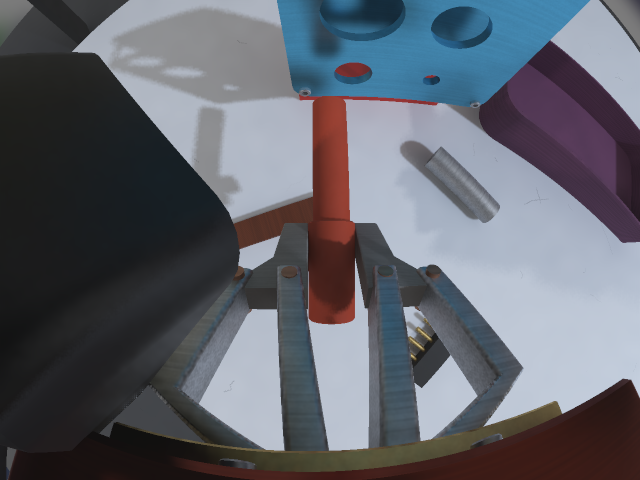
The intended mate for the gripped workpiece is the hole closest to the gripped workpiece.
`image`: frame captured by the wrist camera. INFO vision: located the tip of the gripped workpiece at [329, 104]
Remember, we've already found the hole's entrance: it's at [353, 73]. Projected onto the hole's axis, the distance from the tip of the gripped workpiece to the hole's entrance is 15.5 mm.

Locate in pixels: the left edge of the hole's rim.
[333, 74]

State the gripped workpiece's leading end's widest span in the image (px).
33 px

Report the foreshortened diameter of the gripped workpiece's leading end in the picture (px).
16 px

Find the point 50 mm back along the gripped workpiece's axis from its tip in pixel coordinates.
[331, 226]

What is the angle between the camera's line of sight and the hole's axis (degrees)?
53°

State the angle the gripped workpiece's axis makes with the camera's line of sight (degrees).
59°

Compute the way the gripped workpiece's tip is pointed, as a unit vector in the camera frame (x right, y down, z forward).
[0.00, -1.00, 0.02]

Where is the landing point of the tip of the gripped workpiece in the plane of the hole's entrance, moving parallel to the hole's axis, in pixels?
[327, 75]

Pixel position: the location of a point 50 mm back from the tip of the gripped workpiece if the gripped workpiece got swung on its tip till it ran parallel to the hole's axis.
[333, 226]

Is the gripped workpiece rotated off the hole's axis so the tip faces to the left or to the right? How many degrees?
right, 1°

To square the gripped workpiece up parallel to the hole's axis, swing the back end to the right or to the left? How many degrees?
right, 1°

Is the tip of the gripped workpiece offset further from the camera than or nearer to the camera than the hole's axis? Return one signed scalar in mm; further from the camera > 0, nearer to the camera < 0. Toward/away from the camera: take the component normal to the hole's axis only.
0

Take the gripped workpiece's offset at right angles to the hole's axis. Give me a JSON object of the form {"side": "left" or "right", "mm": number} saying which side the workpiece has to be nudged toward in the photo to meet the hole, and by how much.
{"side": "right", "mm": 11}

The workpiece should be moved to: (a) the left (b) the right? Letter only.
b

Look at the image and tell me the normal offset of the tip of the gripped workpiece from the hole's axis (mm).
11 mm
